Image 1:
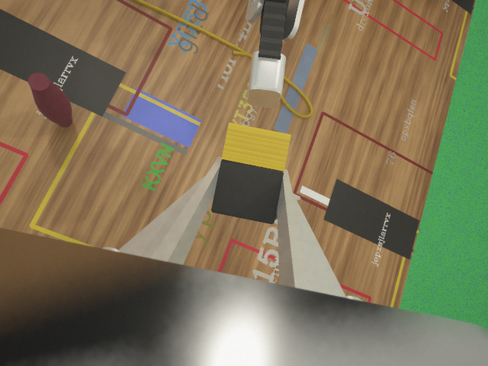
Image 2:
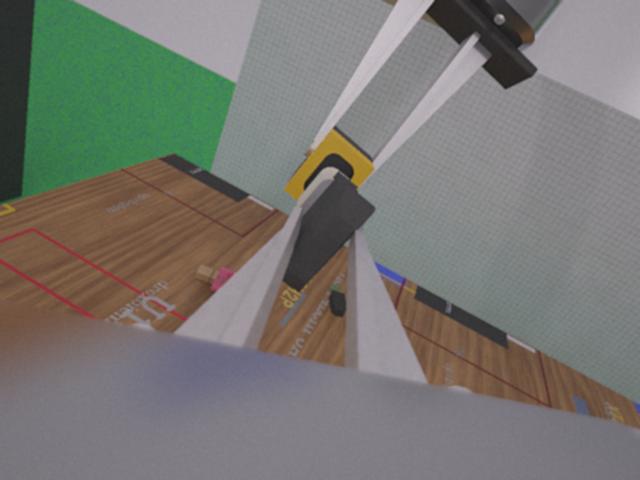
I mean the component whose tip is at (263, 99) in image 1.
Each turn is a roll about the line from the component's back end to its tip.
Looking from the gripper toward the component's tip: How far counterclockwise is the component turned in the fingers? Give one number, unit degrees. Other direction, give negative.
-29
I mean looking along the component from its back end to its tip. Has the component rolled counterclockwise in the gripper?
no
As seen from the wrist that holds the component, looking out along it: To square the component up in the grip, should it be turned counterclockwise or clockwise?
counterclockwise
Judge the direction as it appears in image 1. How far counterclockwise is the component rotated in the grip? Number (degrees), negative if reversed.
29
